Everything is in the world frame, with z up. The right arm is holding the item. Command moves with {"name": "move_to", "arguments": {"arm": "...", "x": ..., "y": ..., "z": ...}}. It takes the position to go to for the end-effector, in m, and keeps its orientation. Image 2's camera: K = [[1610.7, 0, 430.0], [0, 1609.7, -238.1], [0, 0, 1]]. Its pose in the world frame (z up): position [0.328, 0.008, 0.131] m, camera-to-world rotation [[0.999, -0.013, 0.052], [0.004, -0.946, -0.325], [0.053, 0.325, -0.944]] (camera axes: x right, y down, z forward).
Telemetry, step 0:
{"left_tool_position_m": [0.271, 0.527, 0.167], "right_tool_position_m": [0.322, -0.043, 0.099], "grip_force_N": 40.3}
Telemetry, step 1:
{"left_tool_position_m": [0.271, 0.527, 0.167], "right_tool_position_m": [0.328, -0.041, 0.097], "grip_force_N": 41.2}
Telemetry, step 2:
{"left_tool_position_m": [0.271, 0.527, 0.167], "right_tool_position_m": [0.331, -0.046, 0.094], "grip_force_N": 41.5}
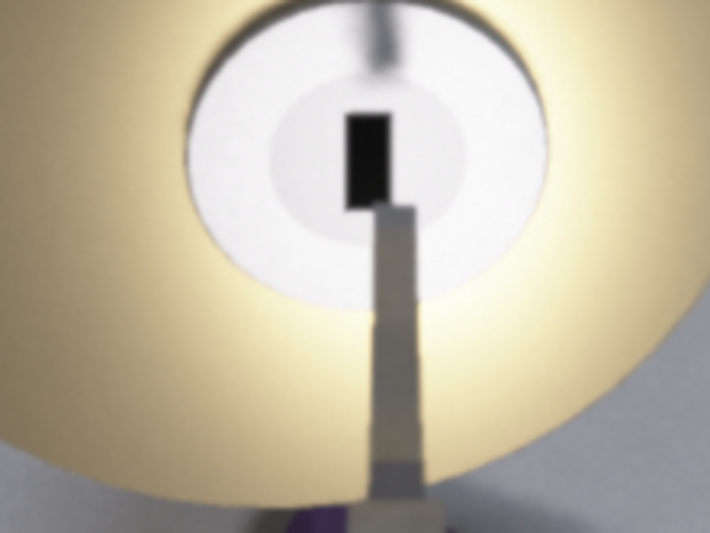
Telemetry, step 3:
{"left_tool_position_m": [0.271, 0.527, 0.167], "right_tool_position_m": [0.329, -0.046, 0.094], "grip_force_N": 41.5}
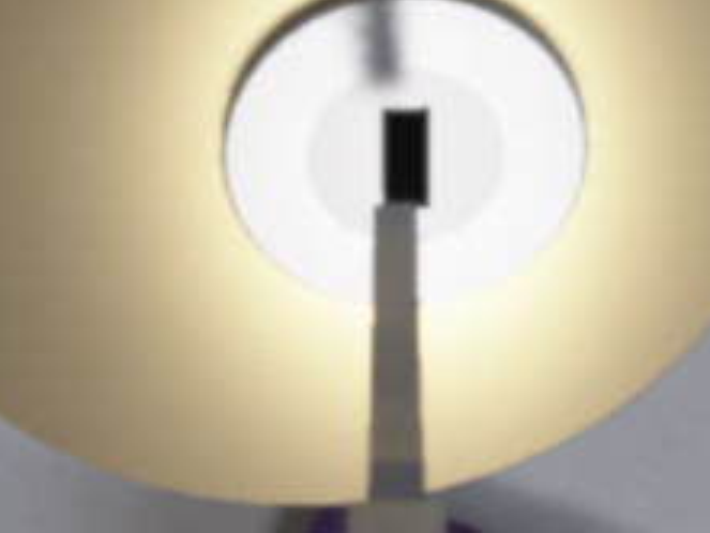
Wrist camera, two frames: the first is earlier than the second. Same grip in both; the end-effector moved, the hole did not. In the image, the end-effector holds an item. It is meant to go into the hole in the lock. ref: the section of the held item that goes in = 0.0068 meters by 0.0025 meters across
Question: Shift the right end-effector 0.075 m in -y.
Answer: {"name": "move_to", "arguments": {"arm": "right", "x": 0.329, "y": -0.121, "z": 0.094}}
